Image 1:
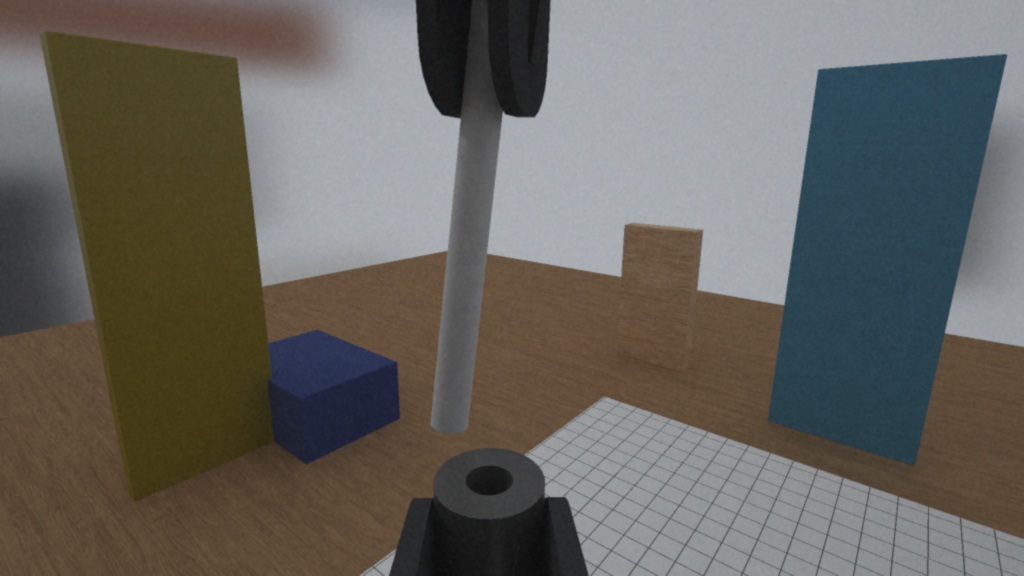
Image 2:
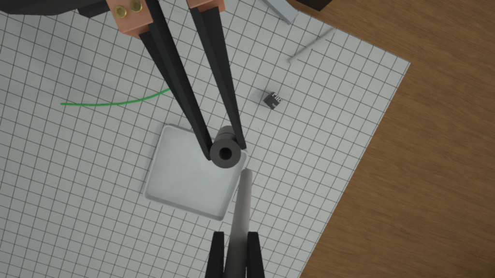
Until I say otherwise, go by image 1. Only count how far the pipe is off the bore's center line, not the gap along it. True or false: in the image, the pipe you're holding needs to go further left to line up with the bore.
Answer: False
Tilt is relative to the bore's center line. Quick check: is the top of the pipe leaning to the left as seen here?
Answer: No.
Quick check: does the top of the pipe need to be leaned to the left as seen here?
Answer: Yes.
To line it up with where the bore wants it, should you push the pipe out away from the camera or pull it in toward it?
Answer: Pull in
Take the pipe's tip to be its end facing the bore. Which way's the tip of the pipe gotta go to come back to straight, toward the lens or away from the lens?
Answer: Away
